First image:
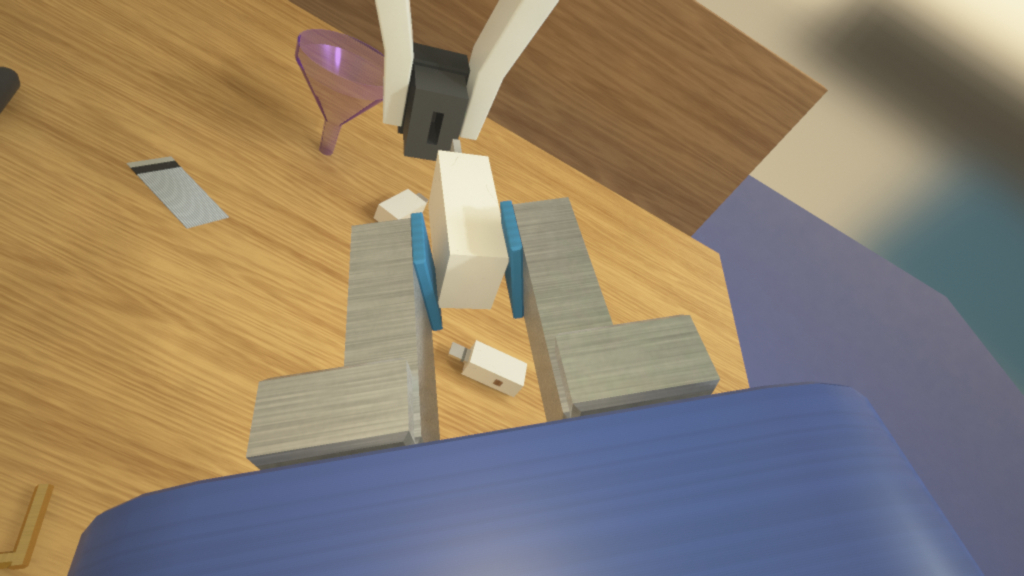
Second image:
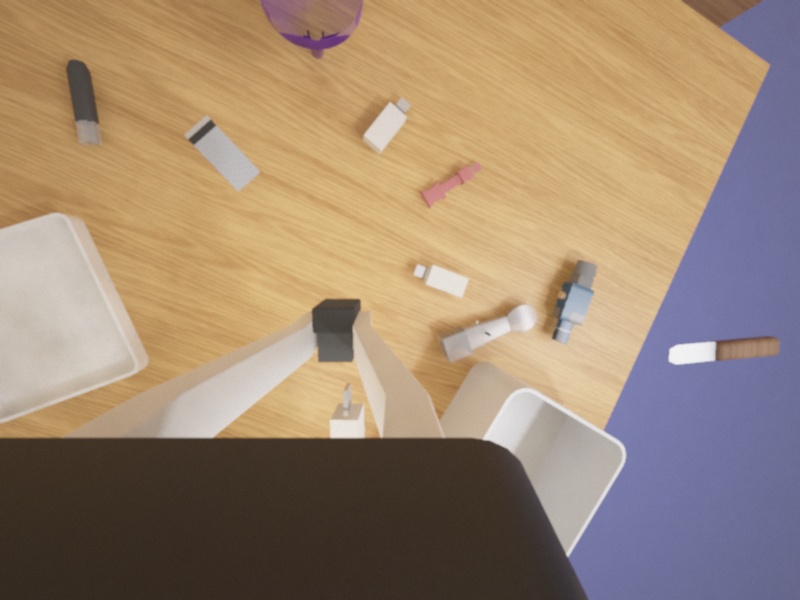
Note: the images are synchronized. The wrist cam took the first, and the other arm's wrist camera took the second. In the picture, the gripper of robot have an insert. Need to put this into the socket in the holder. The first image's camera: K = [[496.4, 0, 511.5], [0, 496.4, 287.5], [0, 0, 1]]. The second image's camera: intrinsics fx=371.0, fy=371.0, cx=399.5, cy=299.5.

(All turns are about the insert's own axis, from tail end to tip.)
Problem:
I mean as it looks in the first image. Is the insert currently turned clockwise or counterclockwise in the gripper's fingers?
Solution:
Clockwise

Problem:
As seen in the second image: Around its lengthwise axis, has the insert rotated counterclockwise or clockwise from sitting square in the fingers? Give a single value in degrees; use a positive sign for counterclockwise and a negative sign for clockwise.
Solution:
16.9

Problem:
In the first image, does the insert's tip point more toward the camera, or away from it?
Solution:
Away
